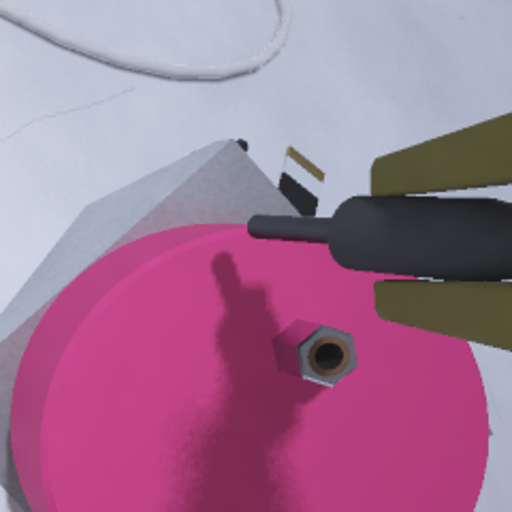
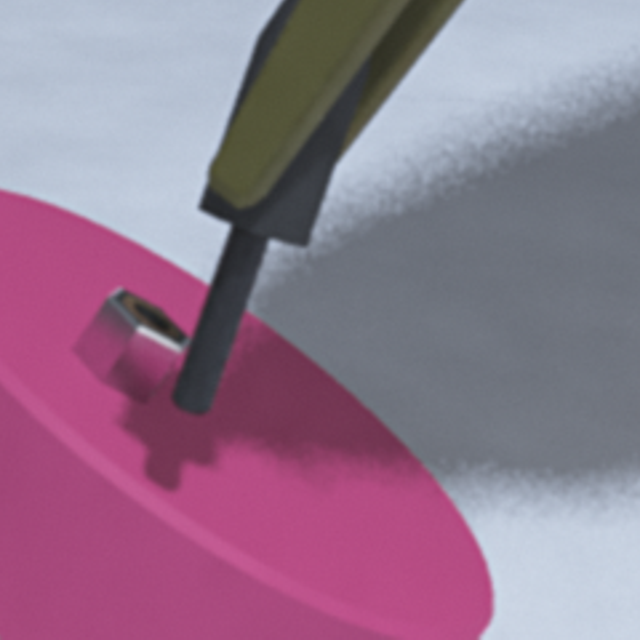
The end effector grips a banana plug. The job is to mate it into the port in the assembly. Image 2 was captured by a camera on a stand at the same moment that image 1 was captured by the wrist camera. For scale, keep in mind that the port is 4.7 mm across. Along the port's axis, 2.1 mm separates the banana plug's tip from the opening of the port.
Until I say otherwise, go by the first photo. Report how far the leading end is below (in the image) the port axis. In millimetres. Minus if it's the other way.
-19.5
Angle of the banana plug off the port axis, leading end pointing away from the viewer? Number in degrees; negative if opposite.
-17
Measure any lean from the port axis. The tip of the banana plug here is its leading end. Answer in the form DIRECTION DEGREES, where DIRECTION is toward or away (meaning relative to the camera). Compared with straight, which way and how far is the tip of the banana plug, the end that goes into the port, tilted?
toward 17
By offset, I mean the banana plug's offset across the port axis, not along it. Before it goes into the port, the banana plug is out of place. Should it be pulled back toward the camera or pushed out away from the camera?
Pushed out
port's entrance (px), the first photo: [328, 356]
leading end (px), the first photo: [253, 226]
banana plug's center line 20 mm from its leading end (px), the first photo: [370, 233]
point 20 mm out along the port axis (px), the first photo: [418, 380]
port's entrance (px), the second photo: [151, 316]
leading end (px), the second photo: [188, 410]
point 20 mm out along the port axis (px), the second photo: [257, 164]
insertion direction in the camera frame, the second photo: [-0.56, 0.82, 0.12]
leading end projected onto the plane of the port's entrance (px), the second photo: [175, 427]
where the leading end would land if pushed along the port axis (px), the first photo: [246, 226]
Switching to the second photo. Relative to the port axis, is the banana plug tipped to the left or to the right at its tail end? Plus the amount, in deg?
16° left
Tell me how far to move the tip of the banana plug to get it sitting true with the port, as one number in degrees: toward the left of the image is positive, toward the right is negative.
16°
